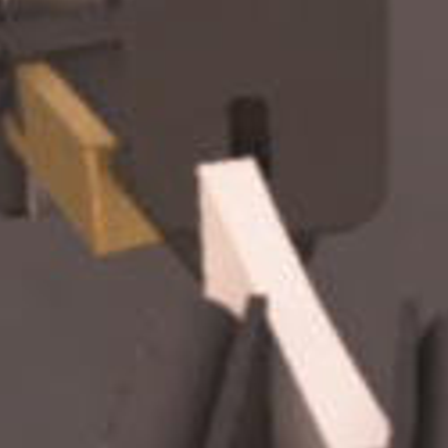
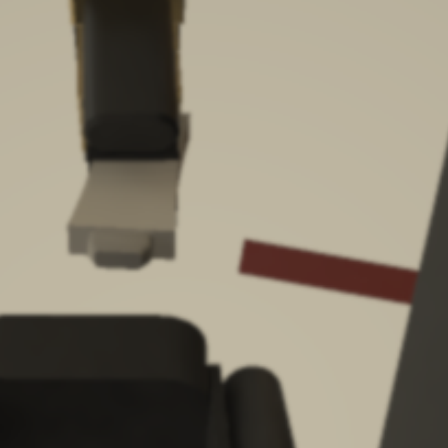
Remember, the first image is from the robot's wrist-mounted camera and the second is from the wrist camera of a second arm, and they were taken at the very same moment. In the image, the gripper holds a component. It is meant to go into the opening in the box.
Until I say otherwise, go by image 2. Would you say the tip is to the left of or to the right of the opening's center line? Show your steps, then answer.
Tip at [118, 260], opening at [118, 368]
Gap along the axis ≈ 24.0 mm
Pushed straight in, it lands at [114, 353]
Its miss has a component of 3.9 px to the left
Scale that way ≈ 5.41 px/mm
Offset = 3.9 / 5.41 = 0.7 mm
Final answer: Left
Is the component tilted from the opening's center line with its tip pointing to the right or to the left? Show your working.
Tip at [118, 260]
30 mm back along its center line: [132, 190]
If it were straight, that would be at [121, 161]
The difference has a component of 12.1 px to the right
At about 4.6 px/mm, that's 12.1 / 4.6 = 2.6 mm
Its tail end leans asin(2.6 / 30) = 5° that way, so its tip points to the left
Final answer: Left
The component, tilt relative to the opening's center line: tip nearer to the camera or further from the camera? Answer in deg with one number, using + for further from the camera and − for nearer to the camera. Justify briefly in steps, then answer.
Tip at [118, 260]
30 mm back along its center line: [132, 190]
If it were straight, that would be at [121, 161]
The difference has a component of 25.7 px further from the camera
At about 3.68 px/mm, that's 25.7 / 3.68 = 7.0 mm
Its tail end leans asin(7.0 / 30) = 13° that way, so its tip points nearer to the camera
Final answer: -13
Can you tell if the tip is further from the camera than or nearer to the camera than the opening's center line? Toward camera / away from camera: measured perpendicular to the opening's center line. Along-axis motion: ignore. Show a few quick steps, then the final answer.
Image 2: tip at [118, 260], opening at [118, 368]
Image 1: tip at [217, 212], opening at [249, 140]
Let g be the gap along the axis, d the offset away from image 2's camera, and s the offset to the right in image 2
s ≈ -0.7 mm
In image 2 it looks 21.2 mm out along the axis: 0.77 g - 0.63 d = 21.2
In image 1 it looks -4.3 mm across the axis (right is positive): 1.0 d + 0.09 s = -4.3
Solving: g = 24.1 mm, d = -4.2 mm
Final answer: Nearer
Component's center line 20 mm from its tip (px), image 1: [254, 294]
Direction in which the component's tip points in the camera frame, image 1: [-0.32, -0.59, 0.74]
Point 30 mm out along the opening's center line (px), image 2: [121, 254]
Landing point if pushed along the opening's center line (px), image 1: [219, 137]
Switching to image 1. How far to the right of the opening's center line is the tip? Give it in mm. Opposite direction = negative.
-4.3
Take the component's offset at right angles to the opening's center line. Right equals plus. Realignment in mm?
4.3 mm
